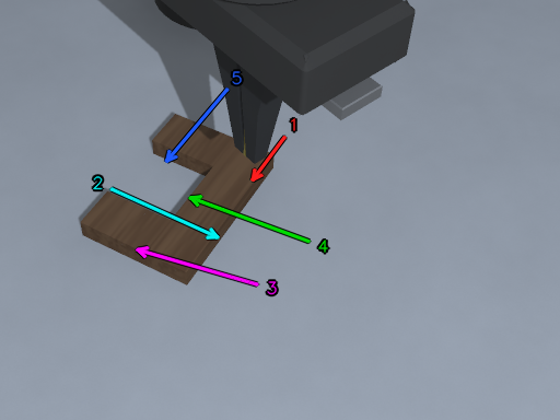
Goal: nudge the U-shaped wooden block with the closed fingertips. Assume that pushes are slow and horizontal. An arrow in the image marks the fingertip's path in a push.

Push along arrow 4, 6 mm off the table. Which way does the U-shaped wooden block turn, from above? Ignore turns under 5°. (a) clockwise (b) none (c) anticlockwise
b
